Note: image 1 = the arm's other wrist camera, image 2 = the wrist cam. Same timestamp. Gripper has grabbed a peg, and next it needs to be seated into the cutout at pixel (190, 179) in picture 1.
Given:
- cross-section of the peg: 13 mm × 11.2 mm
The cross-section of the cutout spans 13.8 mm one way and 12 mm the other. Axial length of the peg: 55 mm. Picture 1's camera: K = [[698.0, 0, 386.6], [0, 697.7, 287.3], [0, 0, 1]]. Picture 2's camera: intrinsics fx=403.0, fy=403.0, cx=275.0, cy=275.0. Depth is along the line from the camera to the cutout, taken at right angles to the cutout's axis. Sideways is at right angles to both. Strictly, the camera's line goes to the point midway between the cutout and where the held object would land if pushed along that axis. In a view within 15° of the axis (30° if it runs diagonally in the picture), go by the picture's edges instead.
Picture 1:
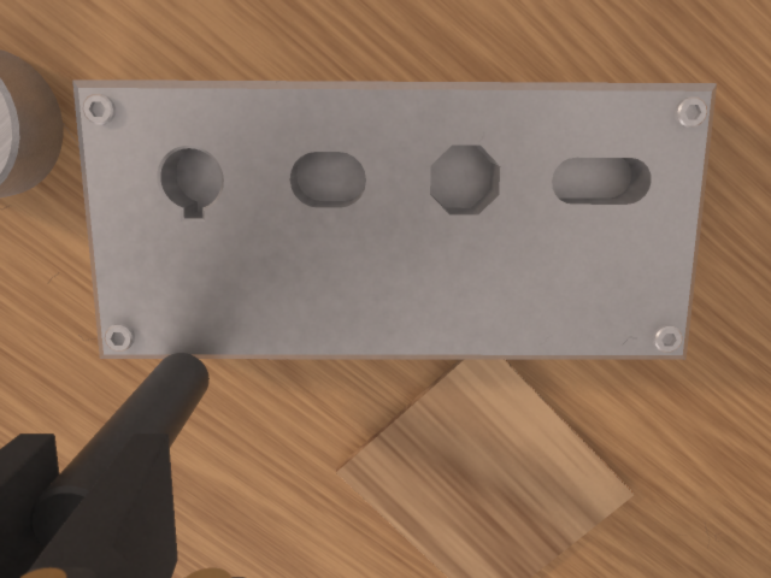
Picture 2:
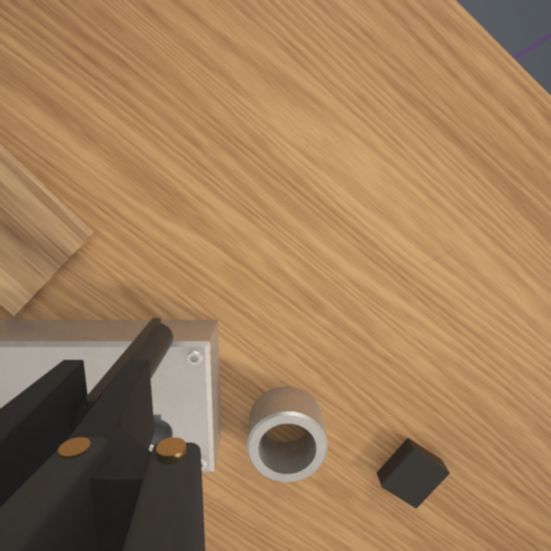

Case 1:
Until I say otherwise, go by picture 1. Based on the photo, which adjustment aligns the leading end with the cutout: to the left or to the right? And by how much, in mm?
right, 3.9 mm

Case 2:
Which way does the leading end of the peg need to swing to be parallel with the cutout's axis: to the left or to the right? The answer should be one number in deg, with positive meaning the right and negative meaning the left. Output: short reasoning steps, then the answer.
Leading end at (183, 377)
20 mm back along its center line: (153, 416)
If it were straight, that would be at (153, 416)
The difference has a component of 0.0 px to the right
At about 5.52 px/mm, that's 0.0 / 5.52 = 0.0 mm
Its back end leans asin(0.0 / 20) = 0° that way
Final answer: 0

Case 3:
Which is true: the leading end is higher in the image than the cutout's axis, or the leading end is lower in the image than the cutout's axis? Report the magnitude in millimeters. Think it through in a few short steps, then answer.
Leading end at (183, 377), cutout at (190, 179)
Gap along the axis ≈ 1.1 mm
Pushed straight in, it lands at (184, 375)
Its miss has a component of 195.9 px toward the bottom of the picture
Scale that way ≈ 4.78 px/mm
Offset = 195.9 / 4.78 = 41.0 mm
Final answer: lower, 41.0 mm

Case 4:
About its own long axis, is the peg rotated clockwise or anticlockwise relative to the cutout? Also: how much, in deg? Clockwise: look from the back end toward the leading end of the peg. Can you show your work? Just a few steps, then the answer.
Across its leading end, its midline runs from (160, 377) to (206, 377)
Matched to the cutout, that would run from (160, 377) to (206, 377)
So it's rolled about 0°
Final answer: 0°

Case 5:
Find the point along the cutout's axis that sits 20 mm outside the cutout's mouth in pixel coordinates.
(159, 189)

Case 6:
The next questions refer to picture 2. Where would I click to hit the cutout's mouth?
(156, 433)

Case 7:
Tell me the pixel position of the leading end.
(158, 336)

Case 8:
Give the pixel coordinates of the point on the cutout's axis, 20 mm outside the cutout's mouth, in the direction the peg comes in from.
(140, 469)

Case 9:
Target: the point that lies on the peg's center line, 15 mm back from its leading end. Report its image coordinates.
(146, 353)

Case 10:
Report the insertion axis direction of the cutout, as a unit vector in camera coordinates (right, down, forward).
[-0.01, -0.24, 0.97]

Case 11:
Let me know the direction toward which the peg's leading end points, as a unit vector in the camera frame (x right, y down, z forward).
[-0.01, -0.24, 0.97]

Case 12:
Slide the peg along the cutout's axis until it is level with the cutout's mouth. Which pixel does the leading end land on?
(159, 335)

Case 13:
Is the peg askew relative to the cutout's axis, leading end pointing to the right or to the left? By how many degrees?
0°
